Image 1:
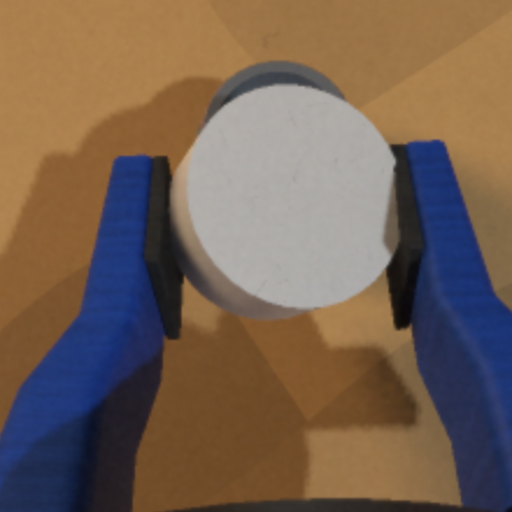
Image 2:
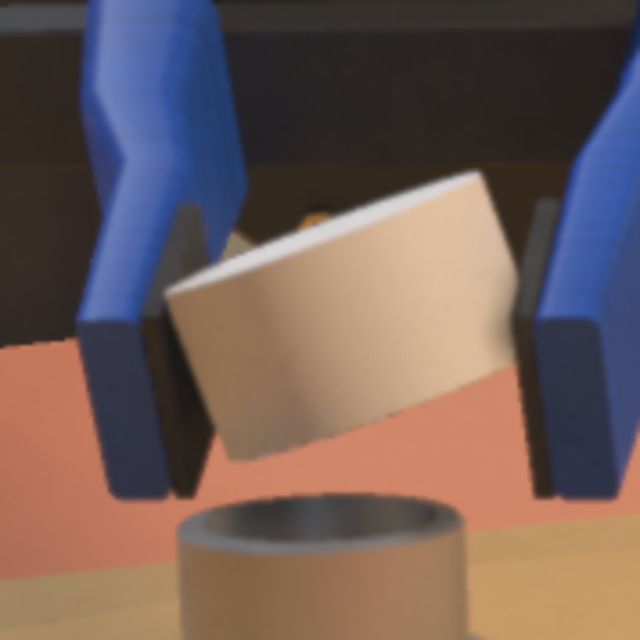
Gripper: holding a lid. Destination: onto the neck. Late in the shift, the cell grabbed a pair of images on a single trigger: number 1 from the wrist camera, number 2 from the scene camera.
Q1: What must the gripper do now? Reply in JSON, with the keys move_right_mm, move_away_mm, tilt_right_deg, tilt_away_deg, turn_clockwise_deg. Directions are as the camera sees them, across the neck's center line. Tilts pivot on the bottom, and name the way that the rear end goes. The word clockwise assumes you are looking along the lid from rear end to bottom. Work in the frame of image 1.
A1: {"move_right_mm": 3.8, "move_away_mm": 18.7, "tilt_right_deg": -19, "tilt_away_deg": 1, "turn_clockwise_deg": 0}
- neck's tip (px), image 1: (277, 130)
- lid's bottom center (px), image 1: (264, 219)
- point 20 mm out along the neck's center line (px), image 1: (275, 90)
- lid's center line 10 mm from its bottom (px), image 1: (282, 206)
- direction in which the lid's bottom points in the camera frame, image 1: [-0.28, 0.23, 0.93]
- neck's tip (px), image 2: (320, 519)
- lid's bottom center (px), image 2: (385, 402)
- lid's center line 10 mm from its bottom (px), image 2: (351, 311)
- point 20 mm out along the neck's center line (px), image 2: (311, 319)
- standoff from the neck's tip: 8.4 mm
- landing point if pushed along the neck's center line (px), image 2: (388, 483)
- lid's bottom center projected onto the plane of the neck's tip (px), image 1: (265, 229)

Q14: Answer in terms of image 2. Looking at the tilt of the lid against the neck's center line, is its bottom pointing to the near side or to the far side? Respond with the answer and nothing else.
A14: near side

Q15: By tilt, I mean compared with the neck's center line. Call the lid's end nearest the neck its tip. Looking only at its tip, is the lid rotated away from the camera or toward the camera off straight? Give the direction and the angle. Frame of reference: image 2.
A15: Toward the camera, 4°
